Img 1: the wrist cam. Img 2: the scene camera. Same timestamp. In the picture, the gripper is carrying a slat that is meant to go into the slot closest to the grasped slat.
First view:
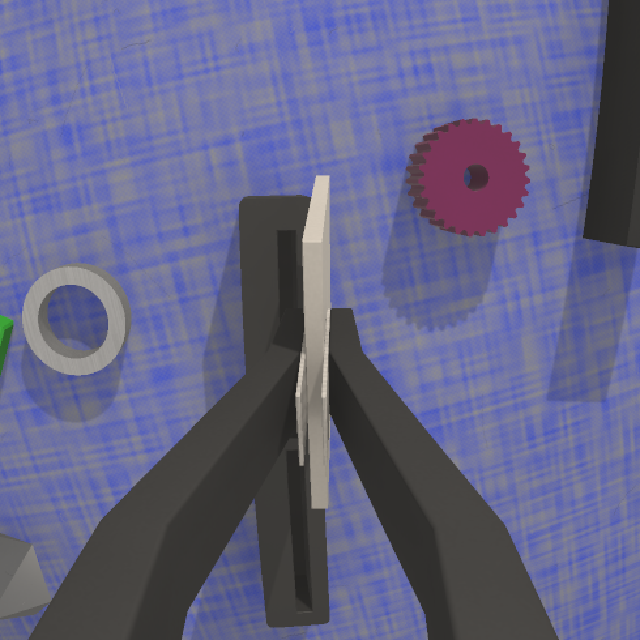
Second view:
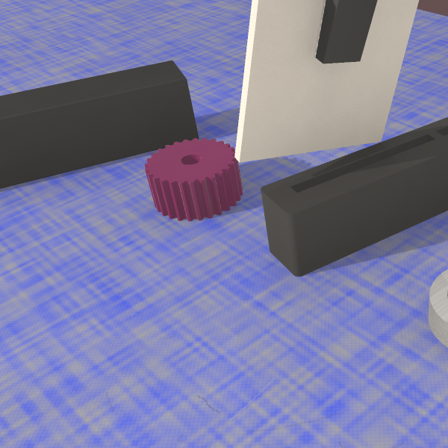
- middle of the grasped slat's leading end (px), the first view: (324, 284)
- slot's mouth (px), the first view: (289, 338)
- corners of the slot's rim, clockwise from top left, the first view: (277, 231), (295, 230), (302, 438), (285, 439)
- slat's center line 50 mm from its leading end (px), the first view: (318, 357)
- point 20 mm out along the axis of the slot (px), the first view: (293, 354)
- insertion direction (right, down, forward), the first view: [-0.17, -0.10, 0.98]
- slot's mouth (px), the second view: (366, 161)
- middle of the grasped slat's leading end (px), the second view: (312, 149)
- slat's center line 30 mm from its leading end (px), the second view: (326, 80)
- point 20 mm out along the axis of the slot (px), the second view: (365, 116)
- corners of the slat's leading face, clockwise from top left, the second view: (234, 157), (375, 137), (381, 141), (239, 163)
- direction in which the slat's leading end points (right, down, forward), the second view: [-0.20, 0.75, 0.63]
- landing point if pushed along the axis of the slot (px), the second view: (313, 165)
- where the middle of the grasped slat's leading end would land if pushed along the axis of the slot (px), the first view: (321, 280)

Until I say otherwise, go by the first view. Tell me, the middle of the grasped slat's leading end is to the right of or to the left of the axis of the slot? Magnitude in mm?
right, 10.8 mm

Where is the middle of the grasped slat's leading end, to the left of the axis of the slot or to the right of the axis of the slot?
right

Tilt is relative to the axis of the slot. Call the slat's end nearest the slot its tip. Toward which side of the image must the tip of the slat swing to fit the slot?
Left

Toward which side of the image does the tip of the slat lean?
Right

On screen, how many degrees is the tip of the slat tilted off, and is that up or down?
11.8°, up

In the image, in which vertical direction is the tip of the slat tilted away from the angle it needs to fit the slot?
Up

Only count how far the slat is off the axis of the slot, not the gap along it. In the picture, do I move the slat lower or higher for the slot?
Move it lower in the picture.

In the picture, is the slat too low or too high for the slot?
It's too high in the picture.

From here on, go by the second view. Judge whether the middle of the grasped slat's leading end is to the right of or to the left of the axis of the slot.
left

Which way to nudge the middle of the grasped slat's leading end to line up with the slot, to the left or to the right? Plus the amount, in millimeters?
right, 22.0 mm

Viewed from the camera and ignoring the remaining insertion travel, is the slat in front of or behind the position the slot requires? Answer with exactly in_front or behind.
in_front

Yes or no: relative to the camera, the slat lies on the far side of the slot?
No

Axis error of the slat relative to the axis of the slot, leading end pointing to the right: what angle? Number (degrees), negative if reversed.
-14.3
